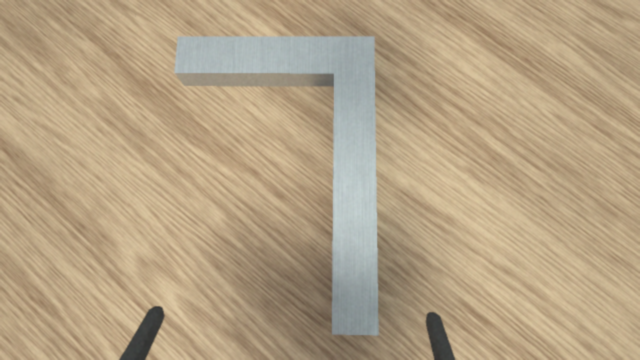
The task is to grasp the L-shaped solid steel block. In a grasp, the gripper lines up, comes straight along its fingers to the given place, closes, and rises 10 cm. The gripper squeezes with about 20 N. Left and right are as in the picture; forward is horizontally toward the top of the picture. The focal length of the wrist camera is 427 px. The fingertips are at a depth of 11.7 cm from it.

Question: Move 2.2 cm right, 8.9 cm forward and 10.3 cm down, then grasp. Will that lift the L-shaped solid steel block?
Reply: Yes
